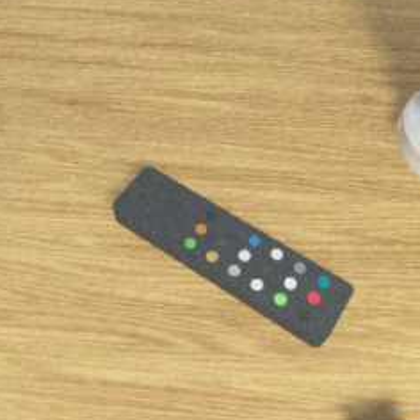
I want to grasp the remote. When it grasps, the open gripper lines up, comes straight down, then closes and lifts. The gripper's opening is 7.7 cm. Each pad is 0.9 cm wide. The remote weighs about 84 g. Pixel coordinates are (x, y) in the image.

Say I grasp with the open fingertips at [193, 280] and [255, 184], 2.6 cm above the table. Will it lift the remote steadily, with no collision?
No.
